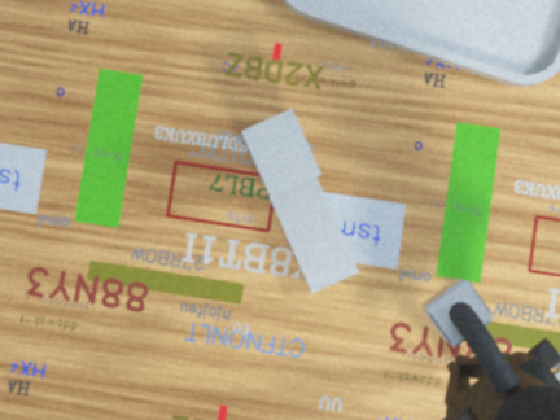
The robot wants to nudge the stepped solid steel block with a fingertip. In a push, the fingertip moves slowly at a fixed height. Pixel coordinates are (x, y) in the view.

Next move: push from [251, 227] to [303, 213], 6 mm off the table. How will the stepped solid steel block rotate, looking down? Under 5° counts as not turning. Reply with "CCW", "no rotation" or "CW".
CCW
